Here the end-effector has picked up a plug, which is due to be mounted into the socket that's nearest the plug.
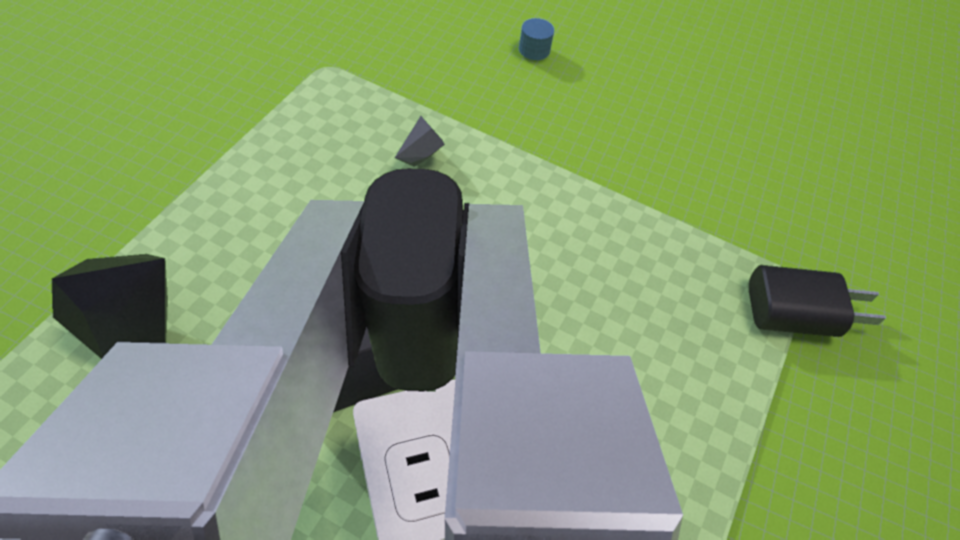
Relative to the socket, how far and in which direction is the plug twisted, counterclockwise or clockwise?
It's twisted 18.0° clockwise.
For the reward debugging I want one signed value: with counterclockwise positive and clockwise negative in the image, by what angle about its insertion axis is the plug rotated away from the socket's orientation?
-18.0°
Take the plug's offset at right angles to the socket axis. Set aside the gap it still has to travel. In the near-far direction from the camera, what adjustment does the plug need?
Move it nearer the camera.
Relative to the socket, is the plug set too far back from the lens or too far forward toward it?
Too far back from the lens, 3.3 mm.
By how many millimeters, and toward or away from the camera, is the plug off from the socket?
3.3 mm away from the camera.
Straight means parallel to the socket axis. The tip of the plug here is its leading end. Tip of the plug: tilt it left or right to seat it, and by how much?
Left by 3.6°
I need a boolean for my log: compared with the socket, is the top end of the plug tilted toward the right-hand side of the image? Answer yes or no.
no
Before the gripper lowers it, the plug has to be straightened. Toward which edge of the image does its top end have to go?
Right
